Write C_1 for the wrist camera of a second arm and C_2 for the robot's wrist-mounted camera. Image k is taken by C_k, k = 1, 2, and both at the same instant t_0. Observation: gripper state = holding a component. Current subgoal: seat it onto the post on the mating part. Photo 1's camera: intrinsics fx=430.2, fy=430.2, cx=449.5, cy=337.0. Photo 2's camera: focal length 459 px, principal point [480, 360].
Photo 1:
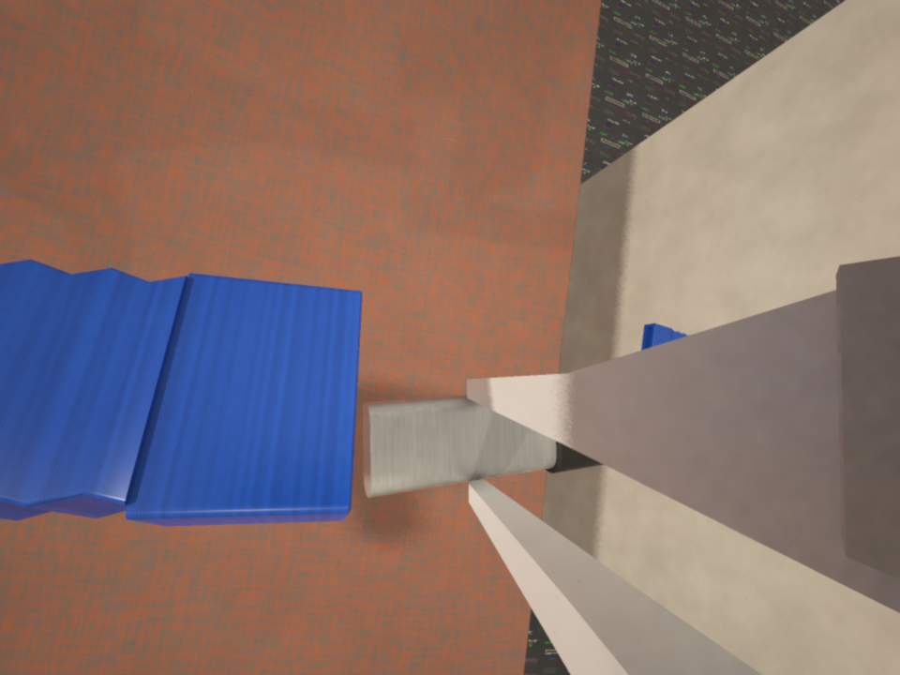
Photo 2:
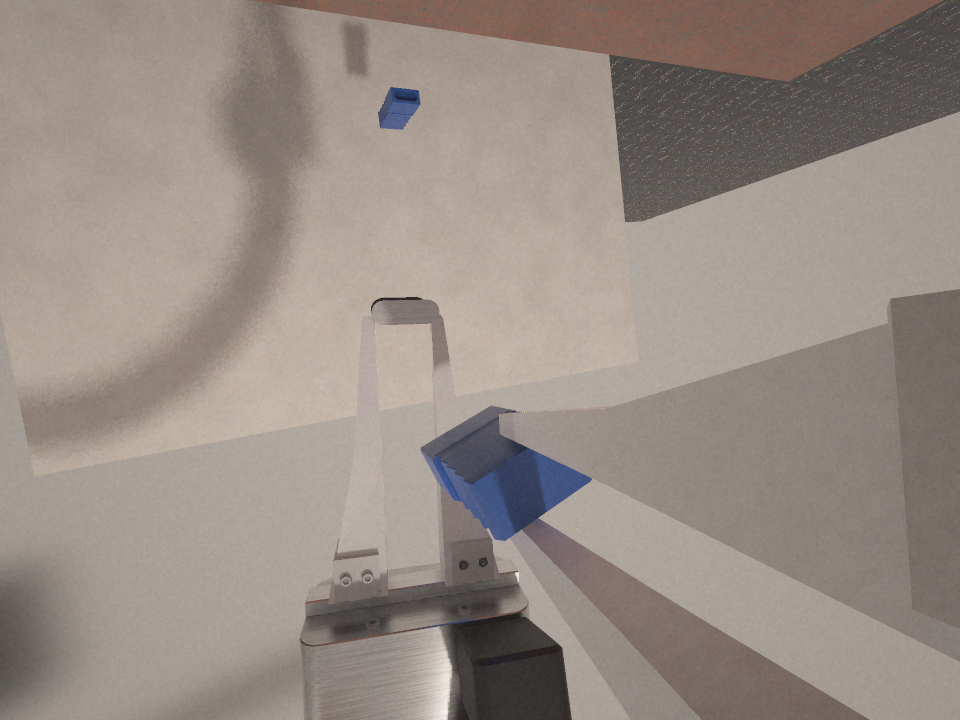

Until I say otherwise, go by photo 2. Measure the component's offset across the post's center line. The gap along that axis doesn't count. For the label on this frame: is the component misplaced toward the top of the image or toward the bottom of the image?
Bottom
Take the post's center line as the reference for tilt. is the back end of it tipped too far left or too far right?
right
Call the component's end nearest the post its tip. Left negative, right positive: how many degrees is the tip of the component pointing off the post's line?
-5°
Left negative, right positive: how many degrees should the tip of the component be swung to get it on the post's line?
5°
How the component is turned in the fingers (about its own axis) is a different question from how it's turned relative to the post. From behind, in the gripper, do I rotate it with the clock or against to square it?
with
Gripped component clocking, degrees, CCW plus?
+25°
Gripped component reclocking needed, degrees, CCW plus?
-25°
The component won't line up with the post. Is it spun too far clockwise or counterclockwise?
It's spun 25° too far counterclockwise.
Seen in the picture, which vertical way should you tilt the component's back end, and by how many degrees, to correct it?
Down, 8°
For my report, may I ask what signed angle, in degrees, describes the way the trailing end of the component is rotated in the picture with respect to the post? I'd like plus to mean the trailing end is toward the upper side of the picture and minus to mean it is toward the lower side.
+8°
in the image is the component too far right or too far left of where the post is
too far right
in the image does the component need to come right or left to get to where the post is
left
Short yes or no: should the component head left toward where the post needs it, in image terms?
Yes
